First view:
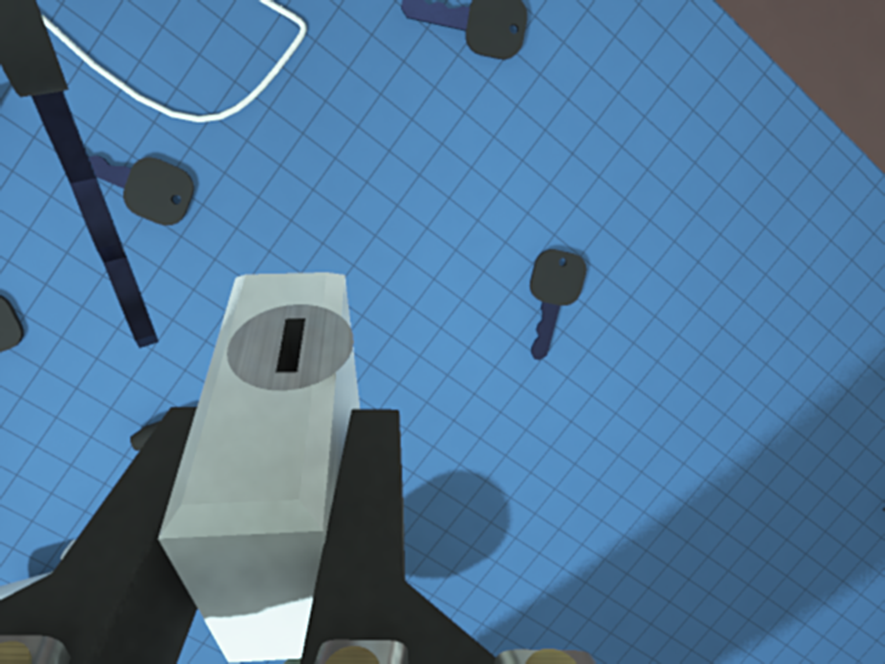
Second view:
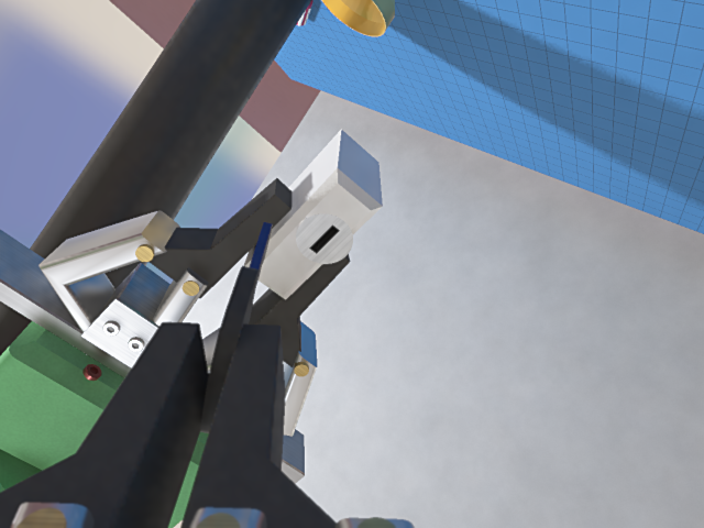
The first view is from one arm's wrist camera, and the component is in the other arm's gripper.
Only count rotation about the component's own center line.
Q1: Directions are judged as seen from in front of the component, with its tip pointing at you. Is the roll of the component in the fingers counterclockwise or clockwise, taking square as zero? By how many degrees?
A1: 14° counterclockwise
